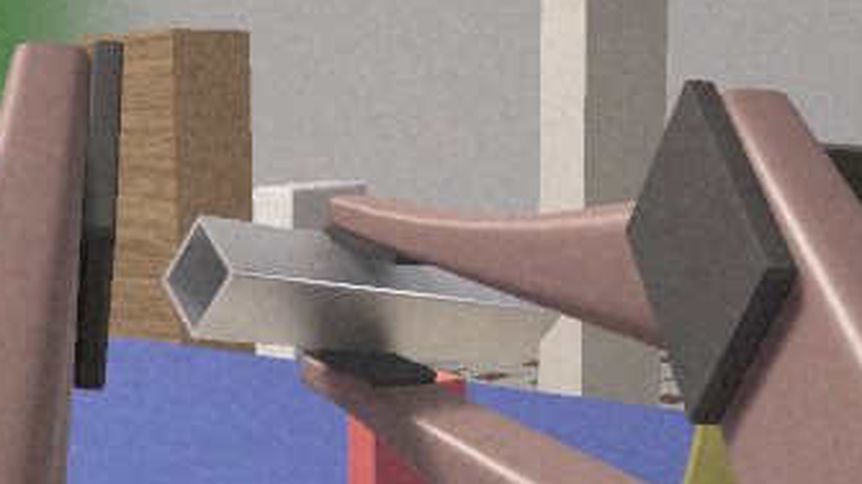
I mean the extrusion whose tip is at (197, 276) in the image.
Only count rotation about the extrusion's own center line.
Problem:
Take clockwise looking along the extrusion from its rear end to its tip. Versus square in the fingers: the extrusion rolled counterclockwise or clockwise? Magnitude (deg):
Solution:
26.4° counterclockwise
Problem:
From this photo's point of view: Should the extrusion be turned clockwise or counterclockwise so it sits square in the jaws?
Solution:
Counterclockwise
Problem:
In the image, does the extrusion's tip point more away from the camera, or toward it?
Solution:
Toward
